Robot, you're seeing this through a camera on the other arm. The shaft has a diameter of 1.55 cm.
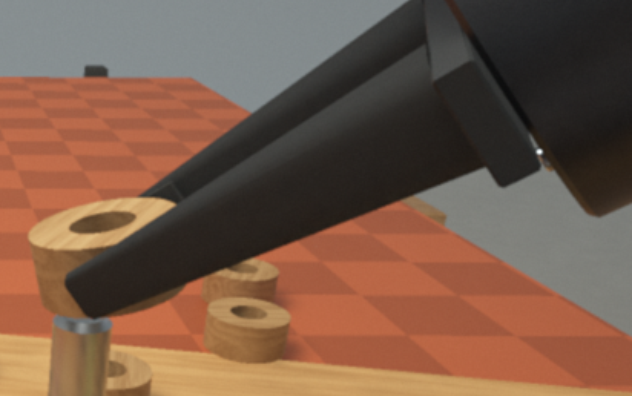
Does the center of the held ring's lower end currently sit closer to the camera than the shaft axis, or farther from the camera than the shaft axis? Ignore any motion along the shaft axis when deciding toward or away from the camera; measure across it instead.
Closer
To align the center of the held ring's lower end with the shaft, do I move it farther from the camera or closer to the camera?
Farther
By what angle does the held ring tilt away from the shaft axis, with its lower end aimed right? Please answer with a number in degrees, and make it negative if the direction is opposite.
13.8
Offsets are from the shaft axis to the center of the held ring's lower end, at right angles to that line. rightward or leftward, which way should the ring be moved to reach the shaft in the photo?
leftward
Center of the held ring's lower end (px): (113,288)
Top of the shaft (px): (83,314)
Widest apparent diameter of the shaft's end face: 44 px
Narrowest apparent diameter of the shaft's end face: 17 px
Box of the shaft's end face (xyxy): [61, 306, 105, 323]
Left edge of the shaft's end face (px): (61,312)
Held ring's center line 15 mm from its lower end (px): (103,232)
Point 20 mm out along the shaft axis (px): (89,241)
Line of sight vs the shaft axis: 67.3°
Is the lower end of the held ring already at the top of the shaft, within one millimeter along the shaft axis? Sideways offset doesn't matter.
No
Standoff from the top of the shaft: 10 mm
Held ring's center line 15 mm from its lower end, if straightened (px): (118,231)
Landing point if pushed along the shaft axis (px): (109,326)
